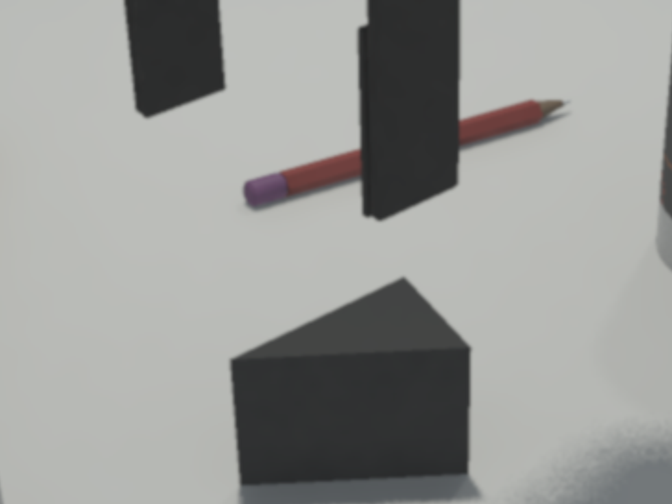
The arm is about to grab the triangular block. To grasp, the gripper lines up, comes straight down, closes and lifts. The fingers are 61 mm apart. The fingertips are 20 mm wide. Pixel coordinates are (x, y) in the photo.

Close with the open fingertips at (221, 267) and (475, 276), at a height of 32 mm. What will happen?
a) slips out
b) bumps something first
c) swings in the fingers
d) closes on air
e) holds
a
